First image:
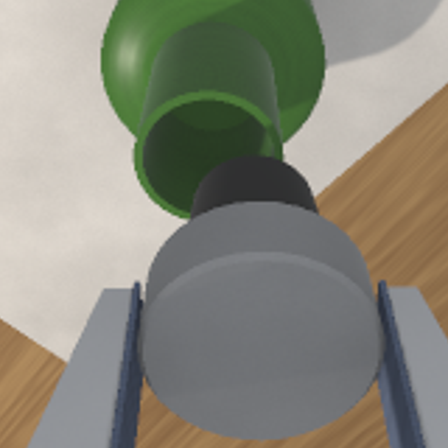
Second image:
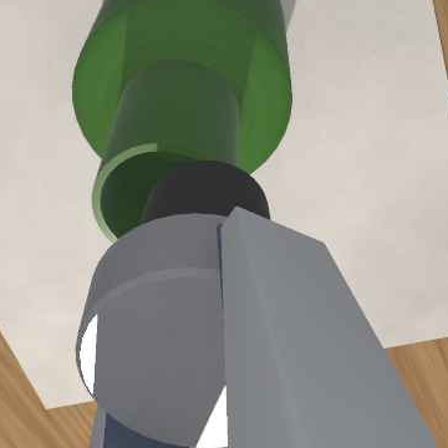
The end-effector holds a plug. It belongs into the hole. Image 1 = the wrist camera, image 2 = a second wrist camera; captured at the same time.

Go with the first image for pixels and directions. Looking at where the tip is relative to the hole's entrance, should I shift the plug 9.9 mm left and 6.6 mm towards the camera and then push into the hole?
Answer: Yes. It's already straight, so go ahead.

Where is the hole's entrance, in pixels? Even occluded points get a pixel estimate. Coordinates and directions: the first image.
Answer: [208, 160]

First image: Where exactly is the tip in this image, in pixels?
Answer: [253, 208]

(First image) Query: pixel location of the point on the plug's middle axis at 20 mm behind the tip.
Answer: [256, 264]

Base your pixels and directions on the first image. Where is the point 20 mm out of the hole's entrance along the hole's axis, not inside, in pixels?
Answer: [206, 208]

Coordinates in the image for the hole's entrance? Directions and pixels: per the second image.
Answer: [163, 206]

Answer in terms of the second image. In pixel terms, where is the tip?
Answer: [207, 212]

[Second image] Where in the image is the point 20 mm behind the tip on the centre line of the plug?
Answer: [203, 271]

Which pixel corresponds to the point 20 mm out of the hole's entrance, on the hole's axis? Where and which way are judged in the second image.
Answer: [154, 260]

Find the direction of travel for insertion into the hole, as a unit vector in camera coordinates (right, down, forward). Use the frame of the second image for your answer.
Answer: [0.09, -0.50, 0.86]

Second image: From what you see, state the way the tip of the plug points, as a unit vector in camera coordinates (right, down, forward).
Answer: [0.08, -0.51, 0.86]

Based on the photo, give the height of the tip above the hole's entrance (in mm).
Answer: 9.7

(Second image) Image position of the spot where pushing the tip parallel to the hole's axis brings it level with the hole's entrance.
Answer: [209, 187]

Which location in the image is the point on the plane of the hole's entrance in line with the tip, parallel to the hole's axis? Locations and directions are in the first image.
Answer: [252, 185]
